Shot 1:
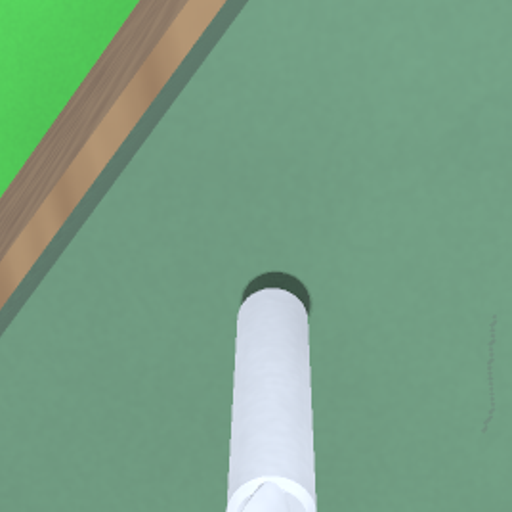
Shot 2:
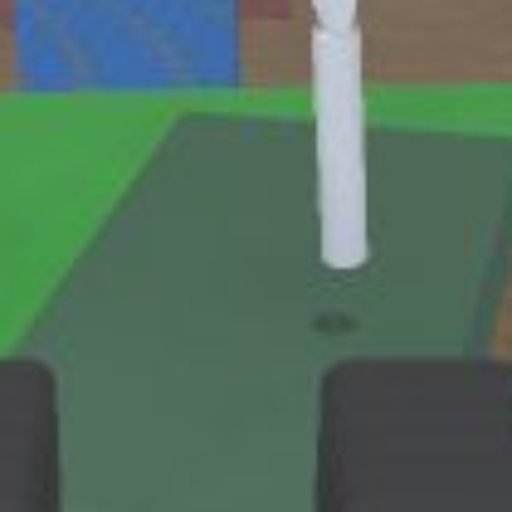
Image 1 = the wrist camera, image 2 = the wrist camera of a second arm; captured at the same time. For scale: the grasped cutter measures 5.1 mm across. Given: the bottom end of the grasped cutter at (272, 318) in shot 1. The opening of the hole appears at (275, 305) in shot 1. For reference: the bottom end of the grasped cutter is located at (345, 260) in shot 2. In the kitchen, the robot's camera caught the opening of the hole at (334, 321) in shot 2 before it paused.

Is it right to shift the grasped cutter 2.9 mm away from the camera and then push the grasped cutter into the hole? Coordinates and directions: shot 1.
Yes. It's already straight, so go ahead.

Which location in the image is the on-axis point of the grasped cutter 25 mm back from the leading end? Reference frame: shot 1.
(271, 489)

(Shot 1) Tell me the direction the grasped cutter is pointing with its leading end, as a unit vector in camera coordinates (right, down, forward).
[-0.01, -0.47, 0.88]

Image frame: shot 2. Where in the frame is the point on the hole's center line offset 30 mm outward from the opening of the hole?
(332, 87)

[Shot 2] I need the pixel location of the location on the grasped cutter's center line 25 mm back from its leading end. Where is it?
(336, 56)

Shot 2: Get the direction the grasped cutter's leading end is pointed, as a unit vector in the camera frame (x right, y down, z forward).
[0.07, 0.88, 0.48]

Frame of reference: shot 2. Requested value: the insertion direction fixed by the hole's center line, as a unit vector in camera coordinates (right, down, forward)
[0.04, 0.88, 0.48]

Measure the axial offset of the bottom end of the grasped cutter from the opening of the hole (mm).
9.7 mm

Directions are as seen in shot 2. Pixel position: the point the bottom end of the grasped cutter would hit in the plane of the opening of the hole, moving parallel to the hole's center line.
(345, 333)

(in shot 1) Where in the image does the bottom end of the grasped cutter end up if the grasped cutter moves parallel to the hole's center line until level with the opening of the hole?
(276, 270)

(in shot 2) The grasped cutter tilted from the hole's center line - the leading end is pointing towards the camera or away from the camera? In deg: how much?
0°
